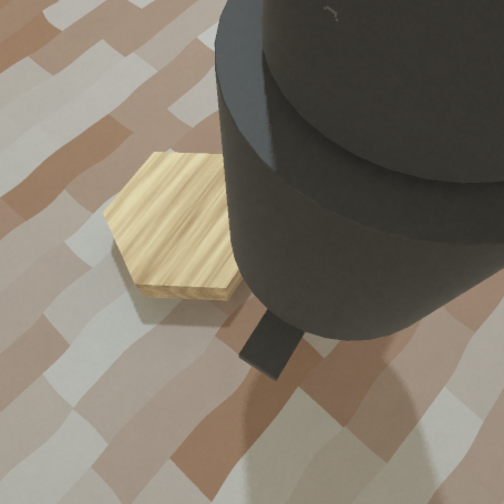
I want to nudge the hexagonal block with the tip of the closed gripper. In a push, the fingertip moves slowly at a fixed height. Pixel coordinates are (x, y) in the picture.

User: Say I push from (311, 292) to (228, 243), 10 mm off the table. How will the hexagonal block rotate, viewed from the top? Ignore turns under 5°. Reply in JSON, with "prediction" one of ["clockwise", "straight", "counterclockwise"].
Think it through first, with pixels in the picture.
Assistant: In the picture, it goes mostly left.
The center of mass is at (190, 224).
The push's line passes through the center of mass.
Pushing left, through the center of mass, slides it with almost no turn.
Answer: {"prediction": "straight"}
